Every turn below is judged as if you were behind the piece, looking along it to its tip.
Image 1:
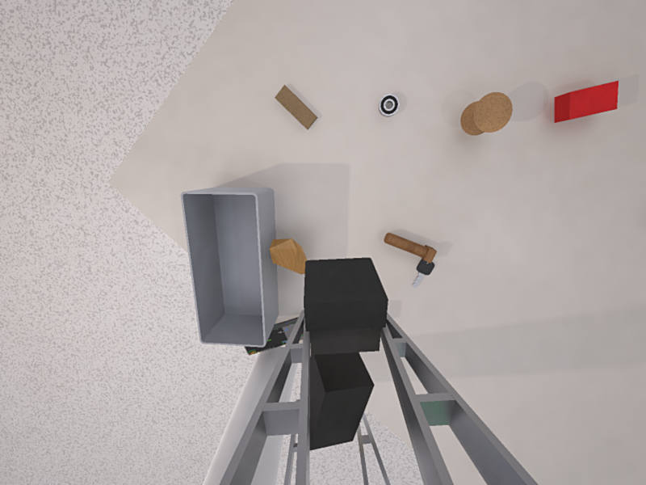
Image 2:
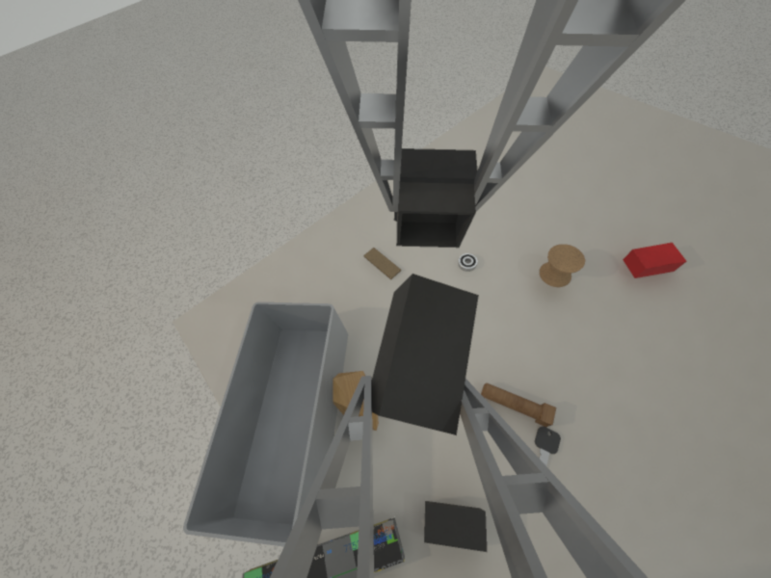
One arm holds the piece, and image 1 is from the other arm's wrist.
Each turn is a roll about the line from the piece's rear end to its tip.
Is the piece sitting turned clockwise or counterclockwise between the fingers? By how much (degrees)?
clockwise, 13.8 degrees
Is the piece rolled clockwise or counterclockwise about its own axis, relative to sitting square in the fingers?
clockwise
